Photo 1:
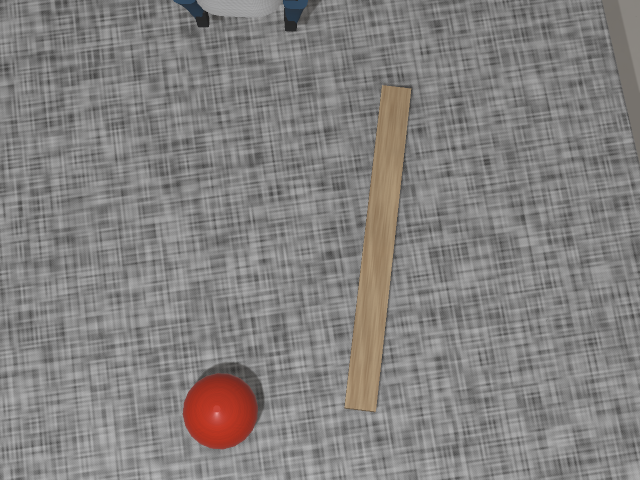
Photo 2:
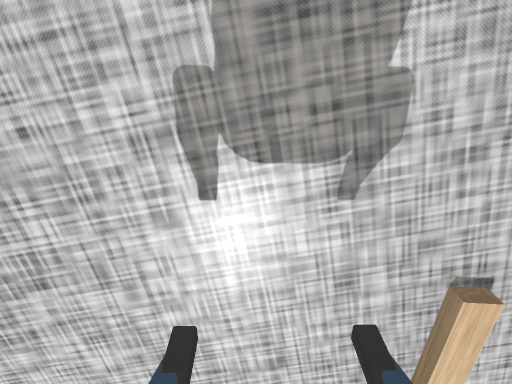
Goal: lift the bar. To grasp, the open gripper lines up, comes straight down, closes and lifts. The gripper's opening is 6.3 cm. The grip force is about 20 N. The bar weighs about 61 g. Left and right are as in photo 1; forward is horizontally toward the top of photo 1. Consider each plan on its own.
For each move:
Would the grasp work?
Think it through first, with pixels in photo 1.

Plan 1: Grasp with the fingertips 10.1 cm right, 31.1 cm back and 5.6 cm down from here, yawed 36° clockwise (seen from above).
Open fingertips: [339, 384] and [400, 432]
Their height above the table: 0.5 cm
Way in: clear.
The fingers overlap it by 0.9 cm from their tips.
They meet a corner or a slope.
That's too steep for friction to hold.
Answer: No

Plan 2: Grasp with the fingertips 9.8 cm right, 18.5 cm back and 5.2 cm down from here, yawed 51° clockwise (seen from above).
Open fingertips: [342, 225] and [387, 285]
Their height above the table: 0.9 cm
Way in: a finger hits the bar at [389, 283].
Answer: No

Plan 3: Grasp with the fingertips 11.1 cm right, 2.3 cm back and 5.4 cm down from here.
Open fingertips: [341, 74] and [413, 77]
Their height above the table: 0.7 cm
Way in: clear.
Between the pads: nothing. They close 0.8 cm to the side of it.
Answer: No

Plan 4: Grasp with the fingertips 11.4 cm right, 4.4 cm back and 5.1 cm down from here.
Open fingertips: [345, 94] and [418, 98]
Their height above the table: 1.0 cm
Way in: clear.
The fingers overlap it by 0.4 cm from their tips.
Width at the pads: 2.5 cm
Once gripped, the pads press on it head-on.
Weight: about 61 g
Center of mass: [378, 244], 13.1 cm horizontally from the middle of where it's gripped
The pads can hold that.
Answer: Yes

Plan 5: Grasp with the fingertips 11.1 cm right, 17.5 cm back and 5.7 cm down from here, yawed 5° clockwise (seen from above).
Open fingertips: [343, 240] and [416, 250]
Their height above the table: 0.4 cm
Way in: clear.
The fingers overlap it by 1.0 cm from their tips.
Width at the pads: 2.5 cm
Once gripped, the pads press on it head-on.
Weight: about 61 g
Center of mass: [378, 244], 0.0 cm horizontally from the middle of where it's gripped
The pads can hold that.
Answer: Yes

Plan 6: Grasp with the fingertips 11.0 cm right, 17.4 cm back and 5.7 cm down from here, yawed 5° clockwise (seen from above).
Open fingertips: [341, 238] and [414, 249]
Their height above the table: 0.4 cm
Way in: clear.
The fingers overlap it by 1.1 cm from their tips.
Width at the pads: 2.5 cm
Once gripped, the pads press on it head-on.
Weight: about 61 g
Center of mass: [378, 244], 0.1 cm horizontally from the middle of where it's gripped
The pads can hold that.
Answer: Yes
